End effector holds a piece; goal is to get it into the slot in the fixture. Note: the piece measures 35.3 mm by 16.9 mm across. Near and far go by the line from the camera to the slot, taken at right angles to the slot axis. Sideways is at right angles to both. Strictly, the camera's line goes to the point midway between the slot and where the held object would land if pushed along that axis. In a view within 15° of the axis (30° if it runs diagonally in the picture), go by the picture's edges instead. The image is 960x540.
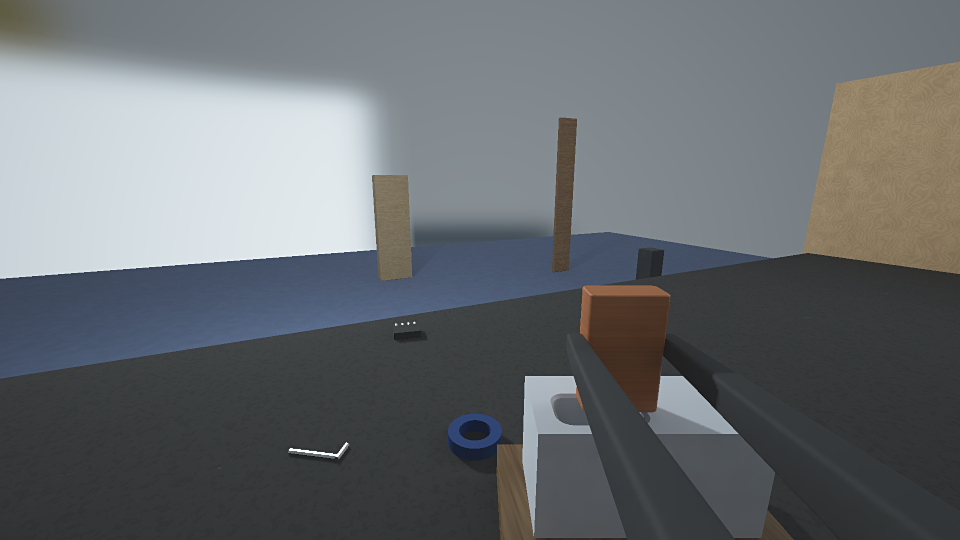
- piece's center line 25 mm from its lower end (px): (619, 355)
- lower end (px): (614, 402)
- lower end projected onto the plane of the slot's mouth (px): (614, 409)
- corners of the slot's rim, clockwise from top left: (551, 395), (631, 395), (651, 423), (560, 423)
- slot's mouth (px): (598, 408)
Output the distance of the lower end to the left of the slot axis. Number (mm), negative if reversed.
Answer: -7.3
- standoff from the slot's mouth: 3.5 mm
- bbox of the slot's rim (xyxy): [551, 395, 651, 423]
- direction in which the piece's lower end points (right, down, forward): [0.00, 0.97, 0.23]
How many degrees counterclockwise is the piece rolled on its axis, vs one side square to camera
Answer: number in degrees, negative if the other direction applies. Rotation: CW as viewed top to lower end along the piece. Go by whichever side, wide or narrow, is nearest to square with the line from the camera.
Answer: 22
